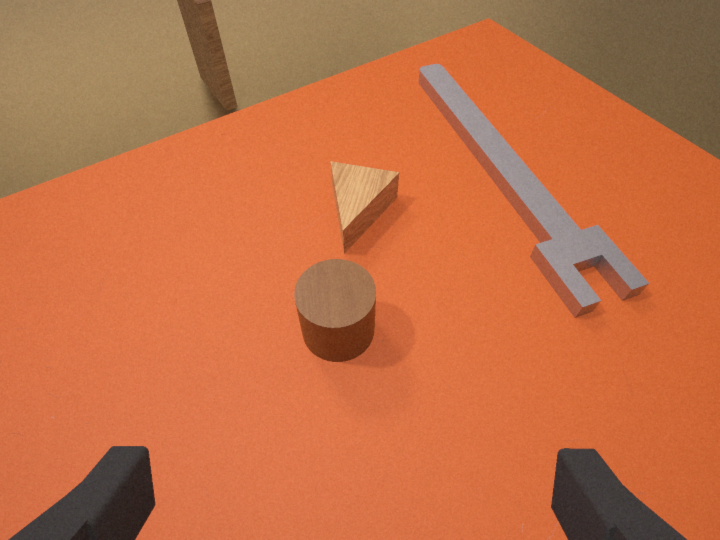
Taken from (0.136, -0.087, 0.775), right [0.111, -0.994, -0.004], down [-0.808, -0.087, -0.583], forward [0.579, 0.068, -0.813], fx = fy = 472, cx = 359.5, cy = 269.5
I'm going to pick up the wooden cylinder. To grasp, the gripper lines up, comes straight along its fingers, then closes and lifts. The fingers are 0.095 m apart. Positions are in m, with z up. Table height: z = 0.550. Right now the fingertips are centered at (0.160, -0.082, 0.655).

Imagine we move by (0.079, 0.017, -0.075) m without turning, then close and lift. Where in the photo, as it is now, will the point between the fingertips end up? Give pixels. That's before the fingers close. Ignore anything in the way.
(340, 330)

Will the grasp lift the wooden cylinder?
No.

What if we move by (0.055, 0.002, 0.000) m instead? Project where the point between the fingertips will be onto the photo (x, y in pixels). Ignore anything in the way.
(368, 284)

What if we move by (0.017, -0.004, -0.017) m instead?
(374, 429)

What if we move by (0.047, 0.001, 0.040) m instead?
(372, 219)
